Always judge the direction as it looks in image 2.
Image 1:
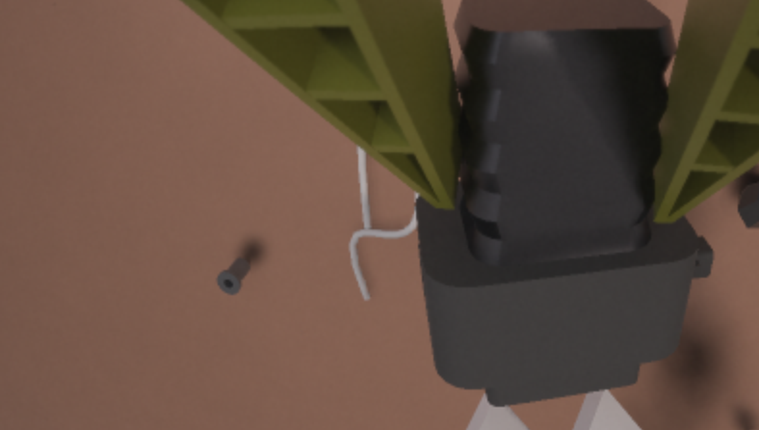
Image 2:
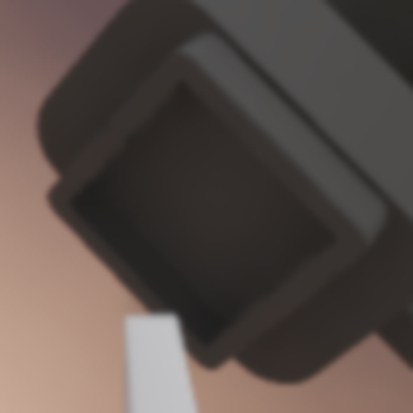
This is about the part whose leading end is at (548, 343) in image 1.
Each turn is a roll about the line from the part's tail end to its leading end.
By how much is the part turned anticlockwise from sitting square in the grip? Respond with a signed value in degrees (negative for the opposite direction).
-17
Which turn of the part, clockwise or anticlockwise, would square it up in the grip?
anticlockwise
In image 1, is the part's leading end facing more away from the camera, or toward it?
away
